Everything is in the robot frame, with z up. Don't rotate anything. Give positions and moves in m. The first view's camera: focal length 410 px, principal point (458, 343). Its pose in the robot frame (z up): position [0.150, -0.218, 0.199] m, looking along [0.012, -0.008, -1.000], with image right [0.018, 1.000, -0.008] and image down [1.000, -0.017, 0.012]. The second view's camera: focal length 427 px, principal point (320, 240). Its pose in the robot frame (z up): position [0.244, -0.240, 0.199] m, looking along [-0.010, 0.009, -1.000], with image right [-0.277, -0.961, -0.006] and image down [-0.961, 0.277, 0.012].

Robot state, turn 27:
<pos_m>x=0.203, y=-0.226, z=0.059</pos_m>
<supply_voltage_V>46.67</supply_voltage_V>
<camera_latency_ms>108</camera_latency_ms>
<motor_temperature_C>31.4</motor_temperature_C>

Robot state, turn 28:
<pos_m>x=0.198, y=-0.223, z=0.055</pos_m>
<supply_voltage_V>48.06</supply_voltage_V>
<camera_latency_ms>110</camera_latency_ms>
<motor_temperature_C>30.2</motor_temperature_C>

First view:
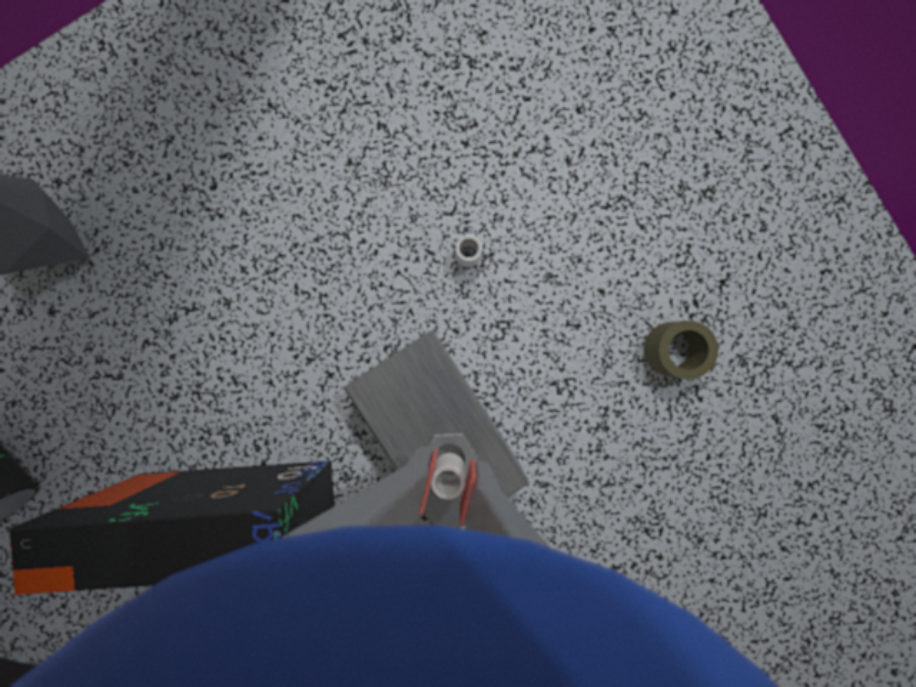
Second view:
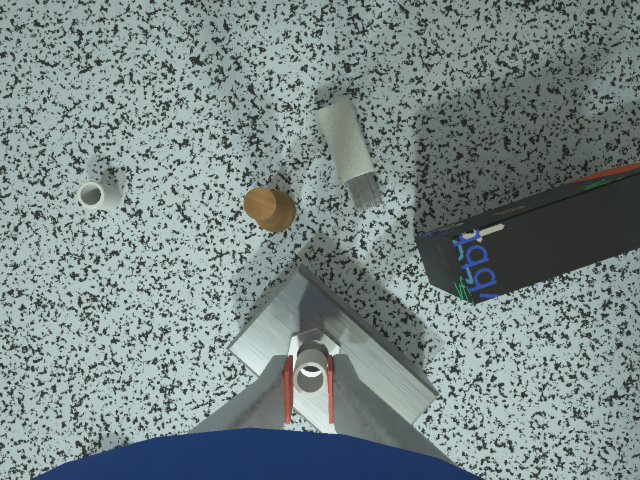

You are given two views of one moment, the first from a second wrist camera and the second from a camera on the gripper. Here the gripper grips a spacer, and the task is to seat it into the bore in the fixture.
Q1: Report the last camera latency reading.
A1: 110 ms
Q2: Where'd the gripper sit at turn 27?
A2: x=0.203, y=-0.226, z=0.059
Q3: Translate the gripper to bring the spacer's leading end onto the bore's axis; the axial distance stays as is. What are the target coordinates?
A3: x=0.198, y=-0.223, z=0.055
